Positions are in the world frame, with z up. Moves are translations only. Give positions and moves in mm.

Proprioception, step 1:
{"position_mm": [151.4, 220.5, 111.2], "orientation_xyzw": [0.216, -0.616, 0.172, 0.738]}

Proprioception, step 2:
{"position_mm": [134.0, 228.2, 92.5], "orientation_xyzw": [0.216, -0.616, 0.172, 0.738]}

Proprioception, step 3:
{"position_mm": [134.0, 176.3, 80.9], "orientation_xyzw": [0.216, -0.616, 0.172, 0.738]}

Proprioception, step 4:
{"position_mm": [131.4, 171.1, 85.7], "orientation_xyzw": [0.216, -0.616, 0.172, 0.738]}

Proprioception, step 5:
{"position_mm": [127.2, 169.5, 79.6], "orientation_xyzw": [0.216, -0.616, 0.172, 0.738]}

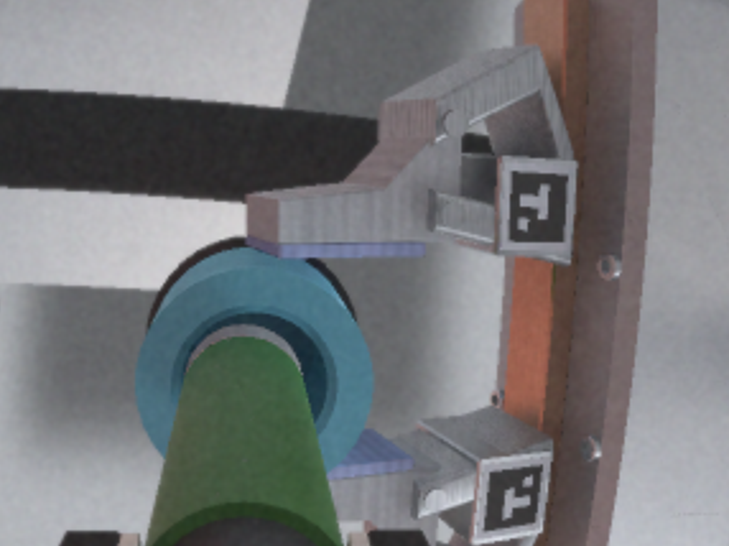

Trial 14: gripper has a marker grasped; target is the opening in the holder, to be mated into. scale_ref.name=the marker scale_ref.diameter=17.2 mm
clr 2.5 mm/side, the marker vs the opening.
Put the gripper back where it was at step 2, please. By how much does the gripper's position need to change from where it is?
[6.8, 58.7, 12.9]
